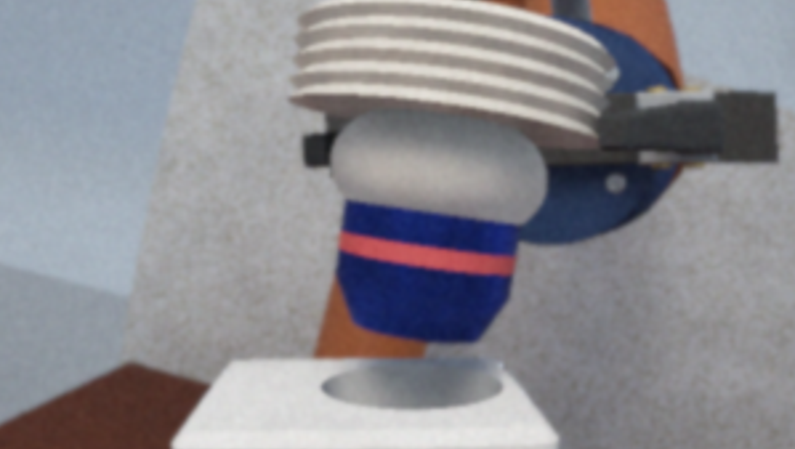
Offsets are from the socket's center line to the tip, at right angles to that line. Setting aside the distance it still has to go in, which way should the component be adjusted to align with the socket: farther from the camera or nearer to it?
Nearer
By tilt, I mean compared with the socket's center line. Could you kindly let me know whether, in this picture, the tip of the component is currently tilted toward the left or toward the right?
The tip is tilted toward the left.
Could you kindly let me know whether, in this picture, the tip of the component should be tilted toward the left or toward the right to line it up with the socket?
The tip should be tilted toward the right.
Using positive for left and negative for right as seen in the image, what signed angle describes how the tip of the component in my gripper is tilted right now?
8°
